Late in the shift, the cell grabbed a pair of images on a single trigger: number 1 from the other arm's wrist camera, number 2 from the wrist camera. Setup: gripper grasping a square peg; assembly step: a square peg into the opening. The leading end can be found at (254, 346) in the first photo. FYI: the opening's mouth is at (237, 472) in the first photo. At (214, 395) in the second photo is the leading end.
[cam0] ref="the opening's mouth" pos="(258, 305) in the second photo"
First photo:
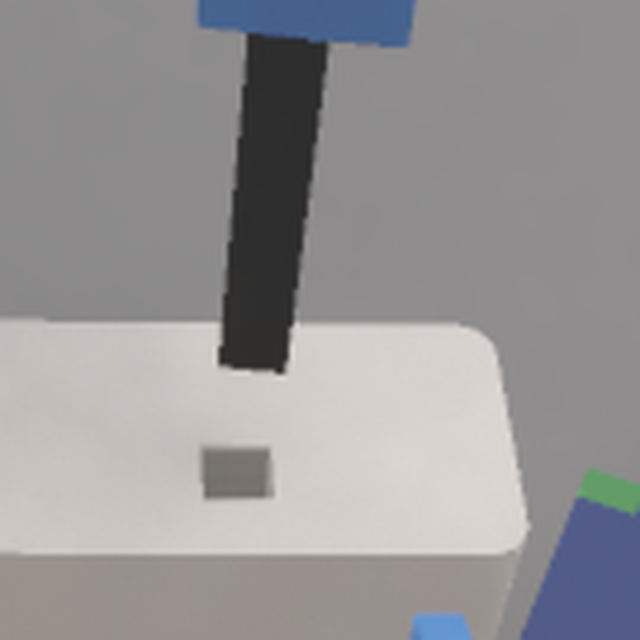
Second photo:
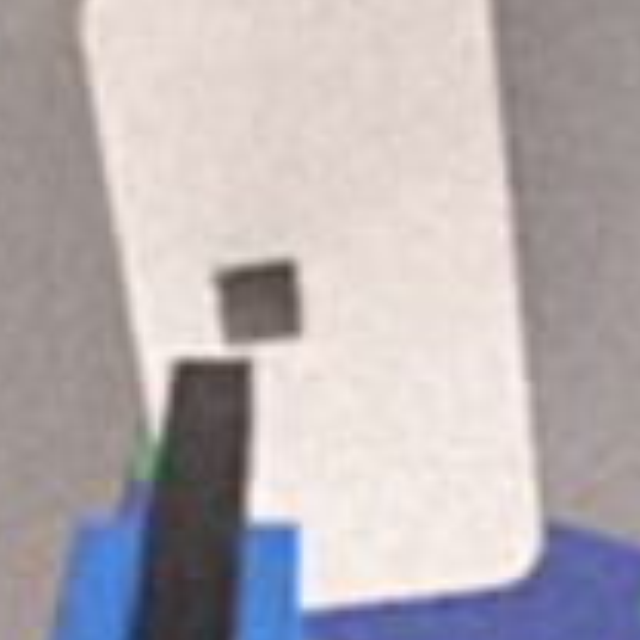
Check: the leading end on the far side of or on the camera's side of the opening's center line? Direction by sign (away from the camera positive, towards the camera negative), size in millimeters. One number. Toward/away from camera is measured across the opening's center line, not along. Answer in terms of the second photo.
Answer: 0.7
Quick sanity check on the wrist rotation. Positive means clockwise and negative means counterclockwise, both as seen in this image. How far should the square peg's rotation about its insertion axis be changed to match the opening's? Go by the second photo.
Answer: -8°
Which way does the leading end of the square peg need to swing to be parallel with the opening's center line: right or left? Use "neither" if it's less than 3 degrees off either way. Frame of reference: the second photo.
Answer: neither
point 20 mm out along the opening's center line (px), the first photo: (250, 358)
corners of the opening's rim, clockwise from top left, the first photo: (200, 446), (270, 446), (275, 499), (203, 499)
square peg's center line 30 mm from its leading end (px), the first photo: (278, 132)
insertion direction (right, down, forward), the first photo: [-0.04, 0.59, 0.81]
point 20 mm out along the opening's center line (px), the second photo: (255, 371)
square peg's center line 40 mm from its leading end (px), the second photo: (195, 581)
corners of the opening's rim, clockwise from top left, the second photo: (210, 270), (295, 259), (306, 339), (223, 350)
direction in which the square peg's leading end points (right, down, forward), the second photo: [0.00, -0.43, 0.90]
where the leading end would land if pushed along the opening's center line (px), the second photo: (223, 308)
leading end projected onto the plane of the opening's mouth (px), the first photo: (238, 495)
